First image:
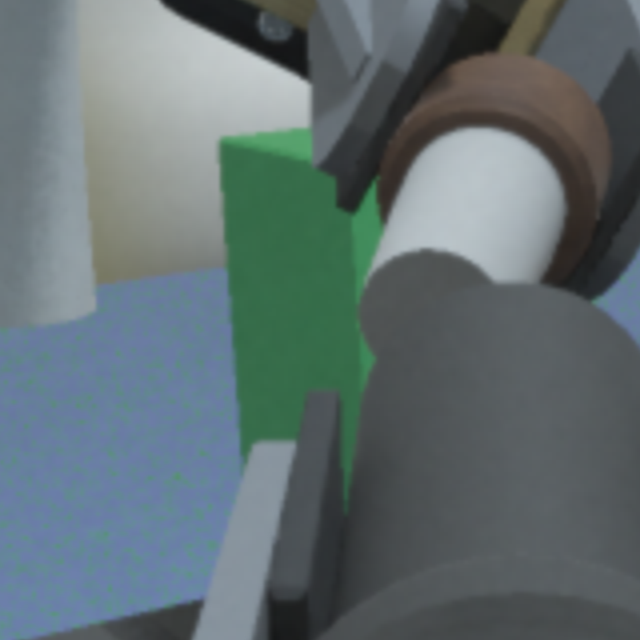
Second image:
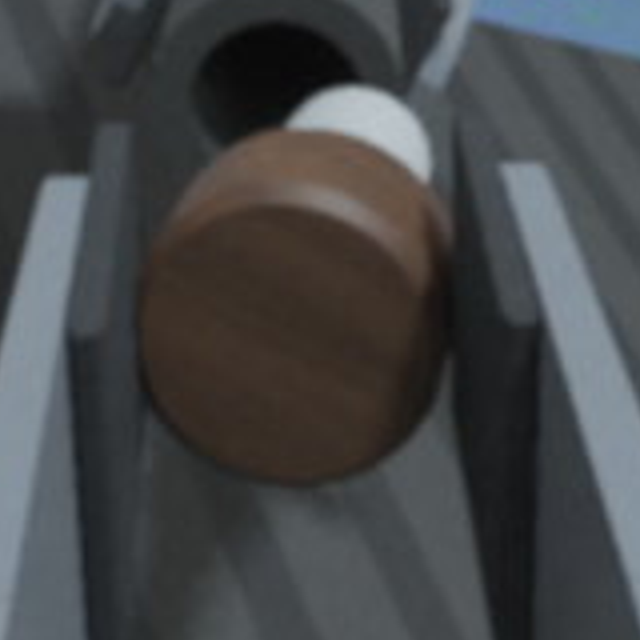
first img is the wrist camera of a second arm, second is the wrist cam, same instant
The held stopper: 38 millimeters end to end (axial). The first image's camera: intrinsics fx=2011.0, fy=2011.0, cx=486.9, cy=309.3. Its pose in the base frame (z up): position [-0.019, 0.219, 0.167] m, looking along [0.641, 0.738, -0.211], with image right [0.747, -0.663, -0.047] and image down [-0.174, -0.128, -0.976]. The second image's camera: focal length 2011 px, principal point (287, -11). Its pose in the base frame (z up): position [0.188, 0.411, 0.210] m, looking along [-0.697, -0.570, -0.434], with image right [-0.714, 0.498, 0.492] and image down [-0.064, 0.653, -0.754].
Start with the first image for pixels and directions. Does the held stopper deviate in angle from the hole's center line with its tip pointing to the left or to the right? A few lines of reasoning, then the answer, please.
Tip at (433, 319)
30 mm back along its center line: (494, 182)
If it were straight, that would be at (441, 193)
The difference has a component of 52.3 px to the right
At about 11.22 px/mm, that's 52.3 / 11.22 = 4.7 mm
Its tail end leans asin(4.7 / 30) = 9° that way, so its tip points to the left
Final answer: Left
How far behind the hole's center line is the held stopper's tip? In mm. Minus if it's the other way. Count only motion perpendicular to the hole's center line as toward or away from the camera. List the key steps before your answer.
The first image: tip at (433, 319), hole at (511, 423)
The second image: tip at (354, 160), hole at (276, 103)
Let g be the gap along the axis, d the offset away from the first image's camera, and s the offset to the right in the first image
s ≈ -5.8 mm
In the first image it looks 7.9 mm out along the axis: 0.42 g - 0.9 d - 0.04 s = 7.9
In the second image it looks 4.0 mm out along the axis: 0.36 g + 0.86 d - 0.35 s = 4.0
Solving: g = 12.2 mm, d = -2.8 mm
Final answer: -2.8
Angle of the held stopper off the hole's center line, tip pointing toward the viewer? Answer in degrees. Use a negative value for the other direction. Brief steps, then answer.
Tip at (433, 319)
30 mm back along its center line: (494, 182)
If it were straight, that would be at (441, 193)
The difference has a component of 13.8 px toward the viewer
At about 10.67 px/mm, that's 13.8 / 10.67 = 1.3 mm
Its tail end leans asin(1.3 / 30) = 2° that way, so its tip points away from the viewer
Final answer: -2
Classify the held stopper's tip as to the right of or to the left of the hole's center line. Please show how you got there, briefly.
Tip at (433, 319), hole at (511, 423)
Gap along the axis ≈ 12.1 mm
Pushed straight in, it lands at (429, 384)
Its miss has a component of 82.4 px to the left
Scale that way ≈ 14.25 px/mm
Offset = 82.4 / 14.25 = 5.8 mm
Final answer: Left
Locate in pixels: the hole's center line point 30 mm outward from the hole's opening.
(507, 272)
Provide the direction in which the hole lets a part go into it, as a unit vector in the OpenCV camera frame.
[0.00, 0.37, -0.93]
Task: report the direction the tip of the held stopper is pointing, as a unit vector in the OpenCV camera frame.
[-0.16, 0.40, -0.90]
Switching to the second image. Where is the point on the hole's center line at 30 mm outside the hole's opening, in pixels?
(264, 260)
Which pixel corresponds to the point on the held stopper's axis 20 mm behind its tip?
(322, 244)
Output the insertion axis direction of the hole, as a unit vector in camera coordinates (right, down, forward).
[0.02, -0.31, 0.95]
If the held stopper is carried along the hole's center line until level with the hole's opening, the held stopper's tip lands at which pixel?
(353, 104)
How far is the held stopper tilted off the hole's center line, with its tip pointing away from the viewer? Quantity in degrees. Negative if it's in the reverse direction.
6
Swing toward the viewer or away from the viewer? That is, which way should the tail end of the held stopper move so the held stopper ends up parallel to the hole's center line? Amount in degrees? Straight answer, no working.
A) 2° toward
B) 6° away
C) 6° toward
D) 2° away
B
